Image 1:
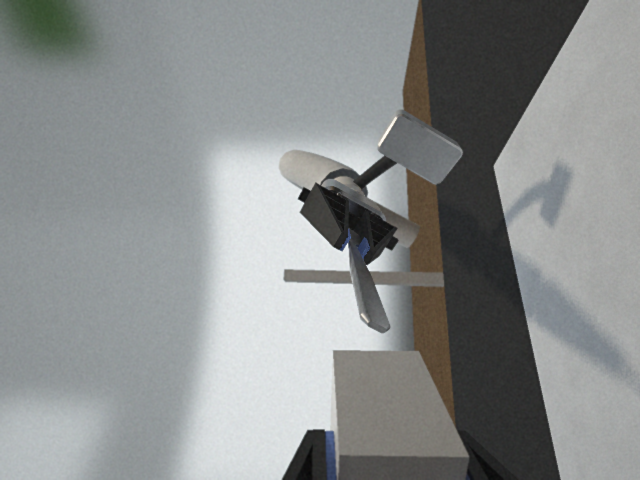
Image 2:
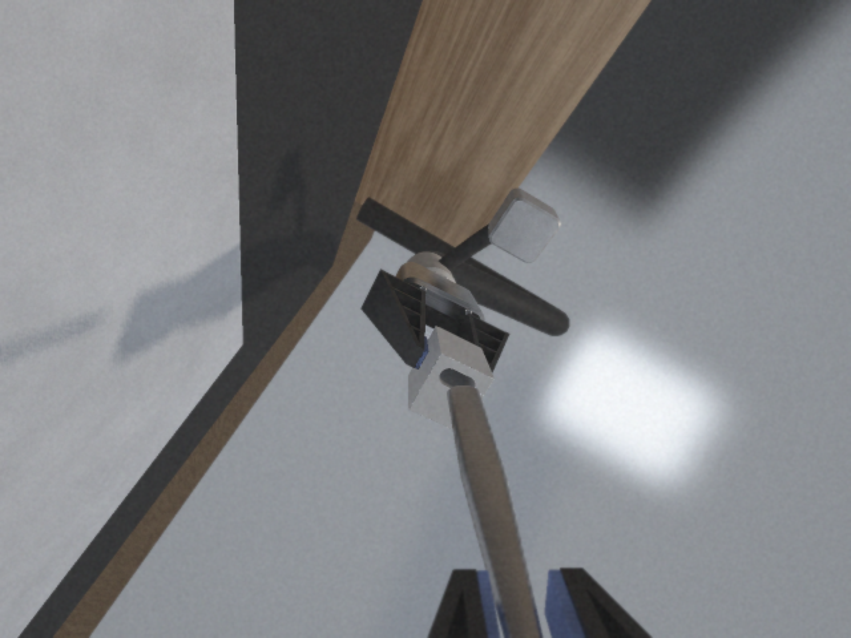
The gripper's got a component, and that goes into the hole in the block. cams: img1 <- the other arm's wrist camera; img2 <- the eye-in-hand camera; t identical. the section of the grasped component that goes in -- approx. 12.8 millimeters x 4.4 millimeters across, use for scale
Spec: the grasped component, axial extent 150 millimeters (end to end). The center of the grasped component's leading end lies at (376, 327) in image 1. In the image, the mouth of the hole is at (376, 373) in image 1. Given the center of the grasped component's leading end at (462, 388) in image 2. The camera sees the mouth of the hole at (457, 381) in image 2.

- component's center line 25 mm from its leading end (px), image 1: (367, 297)
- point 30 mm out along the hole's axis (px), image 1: (364, 324)
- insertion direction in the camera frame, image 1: [0.00, 0.27, -0.96]
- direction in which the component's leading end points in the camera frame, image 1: [-0.01, 0.27, -0.96]
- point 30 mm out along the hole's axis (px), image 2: (465, 416)
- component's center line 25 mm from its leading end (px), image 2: (470, 421)
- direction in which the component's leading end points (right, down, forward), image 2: [-0.03, -0.30, 0.95]
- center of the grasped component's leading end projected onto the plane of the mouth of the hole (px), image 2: (457, 368)
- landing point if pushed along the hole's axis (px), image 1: (386, 359)
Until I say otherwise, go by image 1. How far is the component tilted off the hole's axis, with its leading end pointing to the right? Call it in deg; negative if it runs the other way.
0
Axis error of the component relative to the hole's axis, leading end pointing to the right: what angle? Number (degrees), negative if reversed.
0
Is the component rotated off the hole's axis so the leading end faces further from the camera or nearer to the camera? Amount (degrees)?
0°
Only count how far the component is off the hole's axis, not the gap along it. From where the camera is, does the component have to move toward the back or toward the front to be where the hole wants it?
back
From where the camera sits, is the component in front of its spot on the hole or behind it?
in front
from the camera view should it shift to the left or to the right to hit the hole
to the left
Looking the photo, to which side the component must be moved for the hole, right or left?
Left
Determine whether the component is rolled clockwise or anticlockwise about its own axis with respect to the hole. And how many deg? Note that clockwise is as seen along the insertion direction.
28° anticlockwise
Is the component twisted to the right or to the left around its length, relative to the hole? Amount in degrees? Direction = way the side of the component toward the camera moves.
28° right
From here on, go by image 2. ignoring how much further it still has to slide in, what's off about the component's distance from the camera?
it's too close
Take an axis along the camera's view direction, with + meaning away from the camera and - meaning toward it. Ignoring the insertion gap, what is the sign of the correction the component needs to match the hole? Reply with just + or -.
+
